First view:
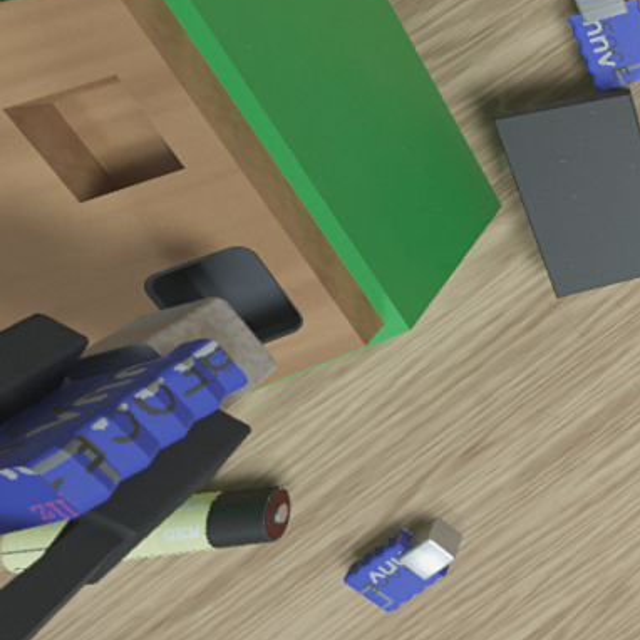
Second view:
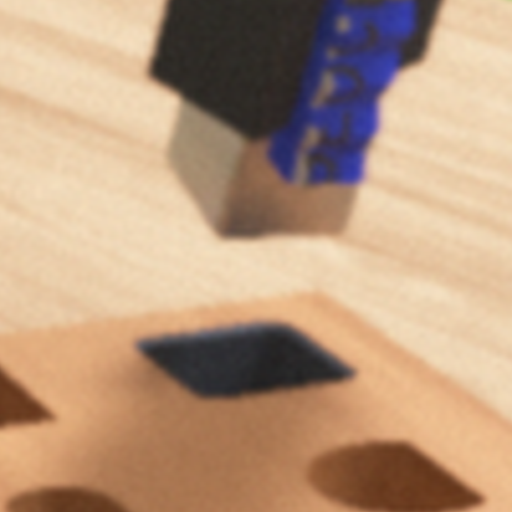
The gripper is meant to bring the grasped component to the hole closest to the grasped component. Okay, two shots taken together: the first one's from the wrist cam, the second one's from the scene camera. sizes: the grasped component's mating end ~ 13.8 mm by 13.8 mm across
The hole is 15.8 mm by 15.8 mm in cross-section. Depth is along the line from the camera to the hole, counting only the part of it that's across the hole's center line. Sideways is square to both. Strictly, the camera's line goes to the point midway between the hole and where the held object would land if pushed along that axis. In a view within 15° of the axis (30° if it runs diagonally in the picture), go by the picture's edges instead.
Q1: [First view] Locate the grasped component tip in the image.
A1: (213, 341)
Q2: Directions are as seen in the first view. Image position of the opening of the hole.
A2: (226, 304)
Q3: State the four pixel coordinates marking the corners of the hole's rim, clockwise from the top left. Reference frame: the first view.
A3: (142, 282), (245, 245), (304, 325), (208, 361)
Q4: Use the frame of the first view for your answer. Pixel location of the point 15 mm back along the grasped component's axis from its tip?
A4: (122, 405)
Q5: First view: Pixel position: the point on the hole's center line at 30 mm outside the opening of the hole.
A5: (101, 388)
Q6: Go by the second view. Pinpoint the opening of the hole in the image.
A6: (244, 358)
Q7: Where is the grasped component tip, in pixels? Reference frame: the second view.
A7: (254, 197)
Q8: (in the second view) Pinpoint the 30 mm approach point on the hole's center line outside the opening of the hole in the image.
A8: (258, 46)
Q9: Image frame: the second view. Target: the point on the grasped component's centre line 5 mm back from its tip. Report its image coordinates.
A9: (267, 152)
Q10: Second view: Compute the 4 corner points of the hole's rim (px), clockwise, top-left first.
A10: (132, 340), (281, 319), (360, 376), (205, 400)
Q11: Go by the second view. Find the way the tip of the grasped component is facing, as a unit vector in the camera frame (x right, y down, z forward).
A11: [-0.21, 0.79, 0.57]
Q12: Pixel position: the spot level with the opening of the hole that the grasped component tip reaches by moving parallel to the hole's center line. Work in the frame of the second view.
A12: (248, 341)
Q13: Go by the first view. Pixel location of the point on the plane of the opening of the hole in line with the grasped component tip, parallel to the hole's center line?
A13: (259, 307)
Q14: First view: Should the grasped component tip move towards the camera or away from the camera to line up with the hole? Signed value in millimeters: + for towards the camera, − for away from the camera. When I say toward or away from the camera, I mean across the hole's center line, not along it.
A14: -3
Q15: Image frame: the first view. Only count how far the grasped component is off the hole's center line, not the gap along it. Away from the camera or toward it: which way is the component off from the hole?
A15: toward
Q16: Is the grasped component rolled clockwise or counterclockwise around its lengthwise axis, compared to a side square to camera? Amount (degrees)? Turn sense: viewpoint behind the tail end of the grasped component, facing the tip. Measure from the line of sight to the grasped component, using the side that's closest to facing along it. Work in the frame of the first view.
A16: 17° clockwise
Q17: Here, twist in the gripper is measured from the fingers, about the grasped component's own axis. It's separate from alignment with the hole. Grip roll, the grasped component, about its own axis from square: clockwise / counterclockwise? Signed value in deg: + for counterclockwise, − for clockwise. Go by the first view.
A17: -28
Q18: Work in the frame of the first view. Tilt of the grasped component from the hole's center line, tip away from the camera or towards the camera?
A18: towards
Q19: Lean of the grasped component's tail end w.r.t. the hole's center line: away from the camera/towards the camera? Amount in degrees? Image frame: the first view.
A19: 18° away
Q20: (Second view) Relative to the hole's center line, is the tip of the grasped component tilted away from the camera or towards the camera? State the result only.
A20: away
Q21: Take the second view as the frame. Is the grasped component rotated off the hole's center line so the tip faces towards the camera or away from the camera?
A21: away
